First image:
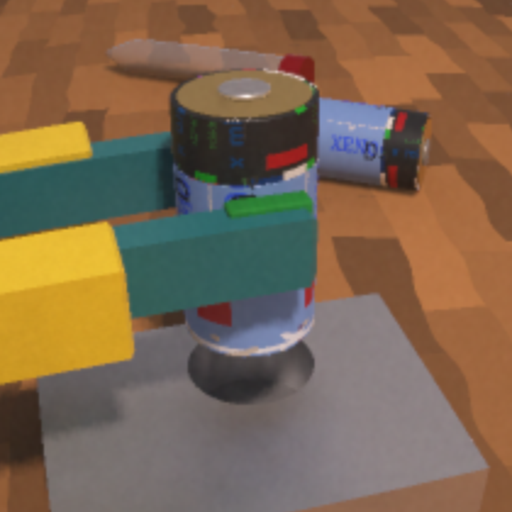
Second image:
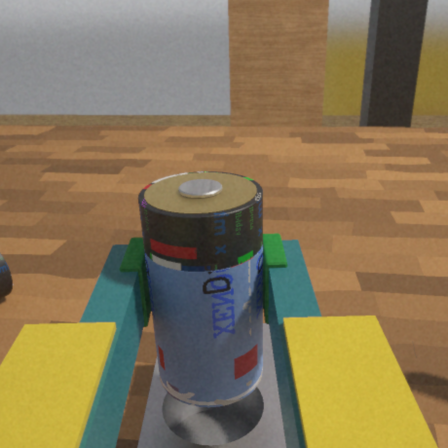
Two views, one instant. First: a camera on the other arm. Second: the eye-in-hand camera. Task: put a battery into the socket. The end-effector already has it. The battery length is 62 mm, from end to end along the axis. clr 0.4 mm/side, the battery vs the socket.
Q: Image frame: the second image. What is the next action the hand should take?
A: It's lined up and straight, so push it straight in.
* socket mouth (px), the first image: [250, 362]
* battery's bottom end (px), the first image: [249, 318]
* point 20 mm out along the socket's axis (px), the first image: [249, 300]
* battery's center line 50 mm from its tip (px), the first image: [245, 137]
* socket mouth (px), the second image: [213, 403]
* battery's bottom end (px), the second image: [211, 369]
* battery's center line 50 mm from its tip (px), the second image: [202, 228]
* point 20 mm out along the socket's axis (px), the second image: [210, 356]
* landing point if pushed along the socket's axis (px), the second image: [213, 403]
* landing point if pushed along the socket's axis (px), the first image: [250, 362]
